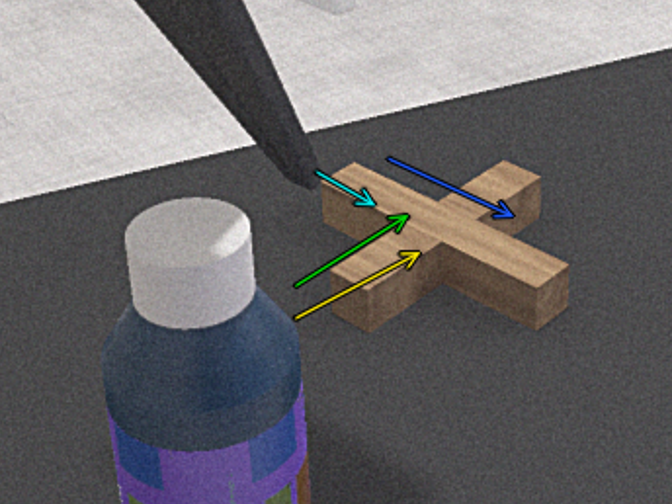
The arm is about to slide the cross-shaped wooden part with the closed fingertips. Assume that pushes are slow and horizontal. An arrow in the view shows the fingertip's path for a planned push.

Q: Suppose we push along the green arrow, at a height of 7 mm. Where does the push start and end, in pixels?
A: From [295, 285] to [406, 216]

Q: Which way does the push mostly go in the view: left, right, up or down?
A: right

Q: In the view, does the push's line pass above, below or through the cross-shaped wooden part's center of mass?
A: Above it

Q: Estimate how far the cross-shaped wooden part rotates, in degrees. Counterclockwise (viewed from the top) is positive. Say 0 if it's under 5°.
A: -18
